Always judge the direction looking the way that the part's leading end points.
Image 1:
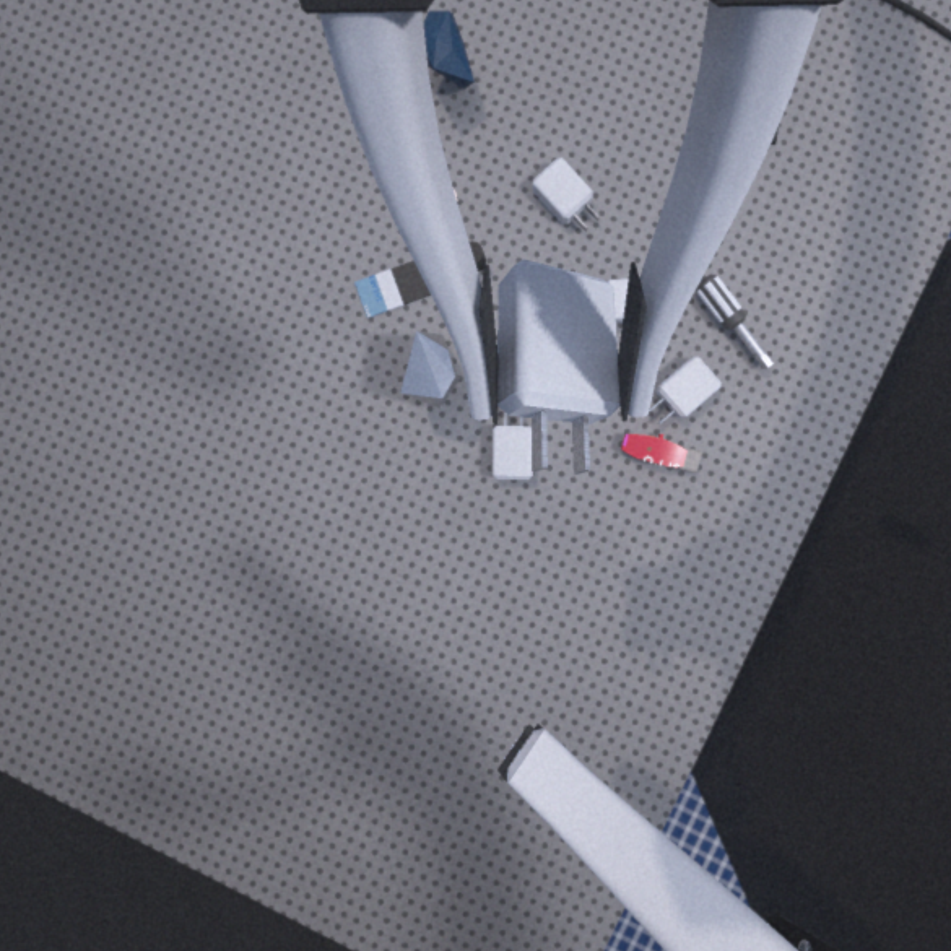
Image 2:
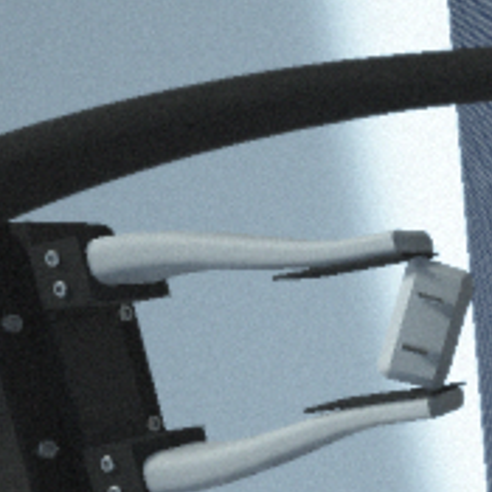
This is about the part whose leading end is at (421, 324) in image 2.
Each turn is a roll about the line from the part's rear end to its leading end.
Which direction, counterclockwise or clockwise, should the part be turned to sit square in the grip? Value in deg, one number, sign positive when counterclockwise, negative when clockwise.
-26

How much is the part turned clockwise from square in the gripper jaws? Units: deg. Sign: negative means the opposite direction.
-26

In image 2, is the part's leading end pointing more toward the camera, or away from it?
Toward
